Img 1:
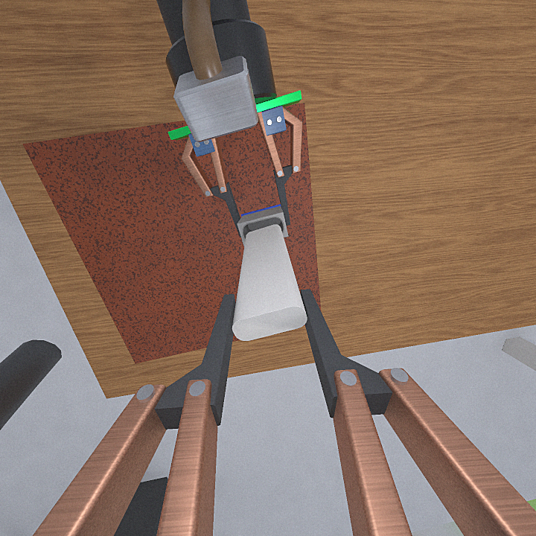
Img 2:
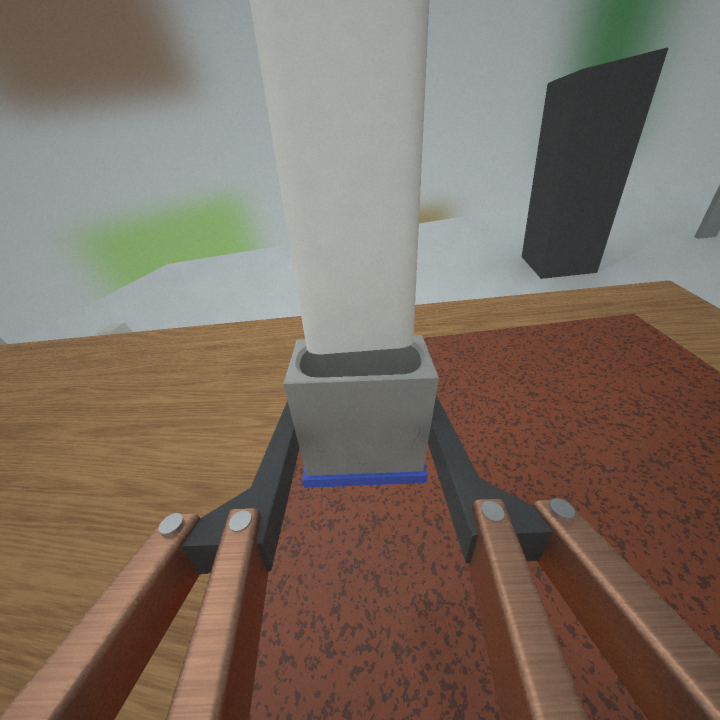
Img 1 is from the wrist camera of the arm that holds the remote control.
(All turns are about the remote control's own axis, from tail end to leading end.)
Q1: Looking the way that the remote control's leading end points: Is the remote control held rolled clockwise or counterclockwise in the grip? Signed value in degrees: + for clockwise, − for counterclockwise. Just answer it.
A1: -14

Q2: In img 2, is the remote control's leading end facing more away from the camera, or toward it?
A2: Away

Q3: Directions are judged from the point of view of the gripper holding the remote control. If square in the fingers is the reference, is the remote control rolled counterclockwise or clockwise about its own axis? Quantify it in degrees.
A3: Counterclockwise, 14°
